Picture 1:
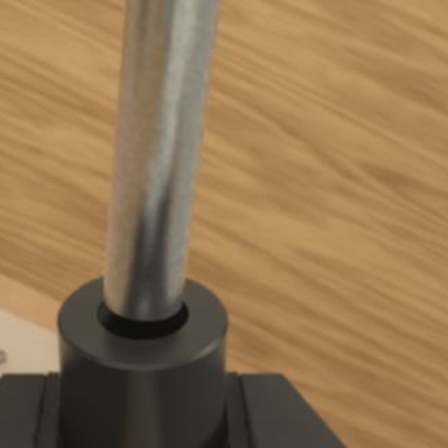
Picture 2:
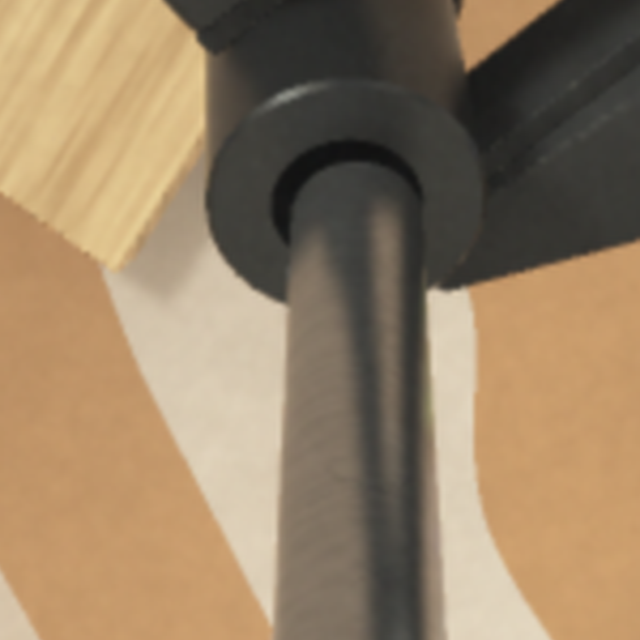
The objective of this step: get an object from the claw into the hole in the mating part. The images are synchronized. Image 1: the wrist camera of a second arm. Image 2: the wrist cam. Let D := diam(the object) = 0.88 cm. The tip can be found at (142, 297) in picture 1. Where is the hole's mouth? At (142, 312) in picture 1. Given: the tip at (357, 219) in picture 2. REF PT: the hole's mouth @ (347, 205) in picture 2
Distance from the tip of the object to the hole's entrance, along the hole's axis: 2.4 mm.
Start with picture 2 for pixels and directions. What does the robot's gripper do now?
Swing the object's back end 3° to the right and 4° away from the viewer, pivoting on its tip. Then slide it straight in.
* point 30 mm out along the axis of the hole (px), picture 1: (142, 46)
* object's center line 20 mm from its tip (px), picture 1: (160, 125)
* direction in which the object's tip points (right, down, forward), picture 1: [-0.09, 0.92, 0.39]
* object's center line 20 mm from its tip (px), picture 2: (358, 388)
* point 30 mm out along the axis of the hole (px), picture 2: (373, 497)
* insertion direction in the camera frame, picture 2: [-0.05, -0.60, 0.80]
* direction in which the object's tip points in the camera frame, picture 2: [0.00, -0.54, 0.84]
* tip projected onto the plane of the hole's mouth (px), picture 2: (355, 200)
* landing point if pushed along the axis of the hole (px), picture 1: (142, 315)
